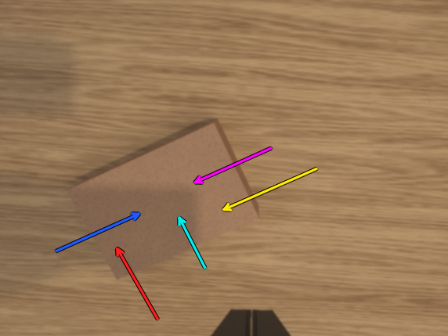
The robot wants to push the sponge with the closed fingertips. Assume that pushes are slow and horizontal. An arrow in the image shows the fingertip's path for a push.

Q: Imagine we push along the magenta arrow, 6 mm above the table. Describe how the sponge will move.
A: It slides along with almost no turn.
